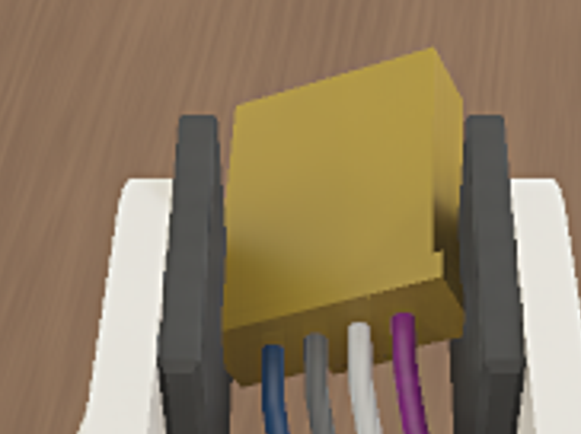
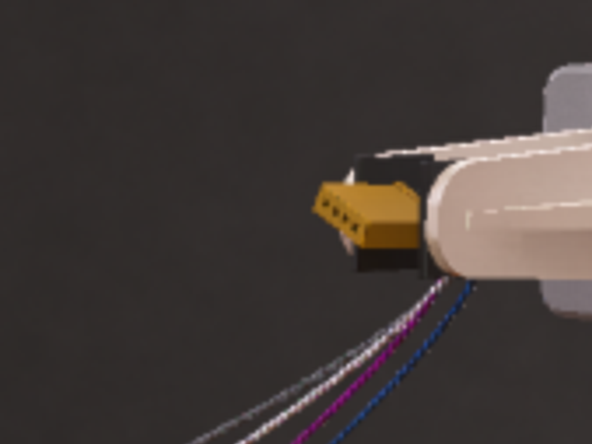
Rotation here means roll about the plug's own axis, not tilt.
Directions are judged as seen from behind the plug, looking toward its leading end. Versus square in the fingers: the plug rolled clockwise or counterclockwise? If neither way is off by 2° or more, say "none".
Counterclockwise
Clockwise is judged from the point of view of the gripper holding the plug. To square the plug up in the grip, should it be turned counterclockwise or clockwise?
Clockwise
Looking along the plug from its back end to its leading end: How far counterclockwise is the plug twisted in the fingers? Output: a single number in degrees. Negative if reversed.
24
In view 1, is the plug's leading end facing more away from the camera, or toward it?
Away
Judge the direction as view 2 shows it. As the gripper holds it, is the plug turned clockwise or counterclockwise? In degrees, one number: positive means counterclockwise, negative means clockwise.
-24
